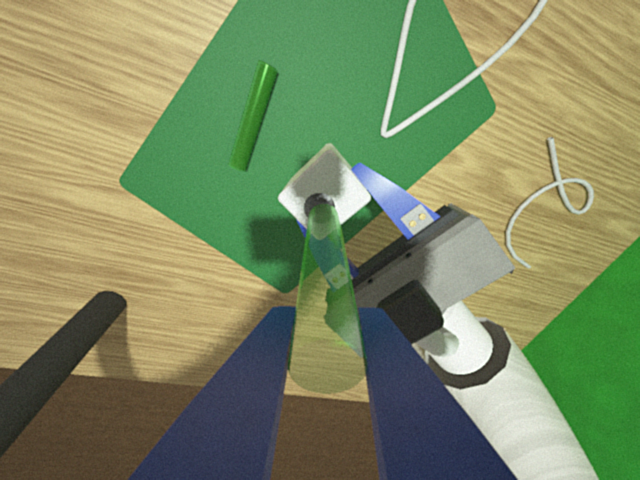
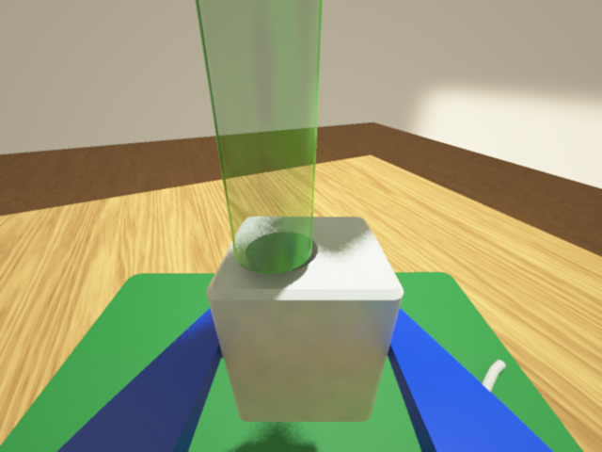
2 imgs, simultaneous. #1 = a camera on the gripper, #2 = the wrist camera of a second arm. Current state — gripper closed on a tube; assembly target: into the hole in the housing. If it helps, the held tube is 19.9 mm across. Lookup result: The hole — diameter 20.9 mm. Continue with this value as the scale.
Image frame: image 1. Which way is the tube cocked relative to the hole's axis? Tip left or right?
left
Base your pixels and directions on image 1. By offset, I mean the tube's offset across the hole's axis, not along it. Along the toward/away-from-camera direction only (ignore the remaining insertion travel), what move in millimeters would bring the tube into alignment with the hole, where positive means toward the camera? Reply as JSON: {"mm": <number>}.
{"mm": 5.1}
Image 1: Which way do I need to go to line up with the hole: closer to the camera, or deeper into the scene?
Closer to the camera.
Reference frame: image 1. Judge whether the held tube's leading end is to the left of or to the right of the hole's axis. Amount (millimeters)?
right, 3.3 mm
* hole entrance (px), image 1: (319, 208)
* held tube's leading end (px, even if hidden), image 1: (323, 218)
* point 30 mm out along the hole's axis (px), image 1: (317, 225)
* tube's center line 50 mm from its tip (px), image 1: (324, 254)
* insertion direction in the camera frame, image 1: [0.02, -0.43, 0.90]
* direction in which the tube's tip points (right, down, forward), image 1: [-0.01, -0.43, 0.90]
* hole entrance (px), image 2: (282, 249)
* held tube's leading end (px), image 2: (273, 251)
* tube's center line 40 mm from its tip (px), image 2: (264, 67)
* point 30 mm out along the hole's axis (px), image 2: (276, 140)
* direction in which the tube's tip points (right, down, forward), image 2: [-0.02, 0.87, 0.48]
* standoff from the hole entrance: 3.2 mm
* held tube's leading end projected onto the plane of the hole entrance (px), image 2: (274, 261)
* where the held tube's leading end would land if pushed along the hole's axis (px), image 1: (323, 216)
